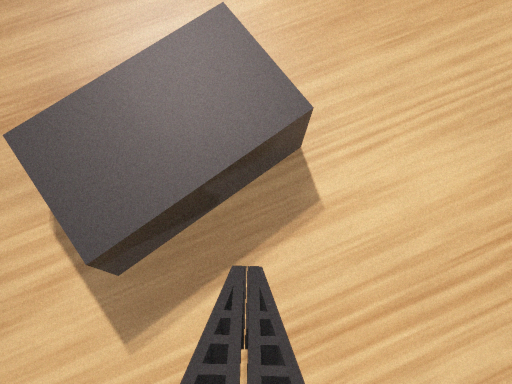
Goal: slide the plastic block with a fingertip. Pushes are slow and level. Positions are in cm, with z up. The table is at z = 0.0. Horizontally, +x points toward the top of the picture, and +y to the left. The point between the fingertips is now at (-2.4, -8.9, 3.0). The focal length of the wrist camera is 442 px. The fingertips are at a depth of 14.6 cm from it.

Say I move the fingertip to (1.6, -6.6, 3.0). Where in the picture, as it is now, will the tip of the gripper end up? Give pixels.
(181, 159)

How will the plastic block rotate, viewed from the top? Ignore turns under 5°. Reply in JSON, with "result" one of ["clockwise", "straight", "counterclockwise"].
{"result": "straight"}
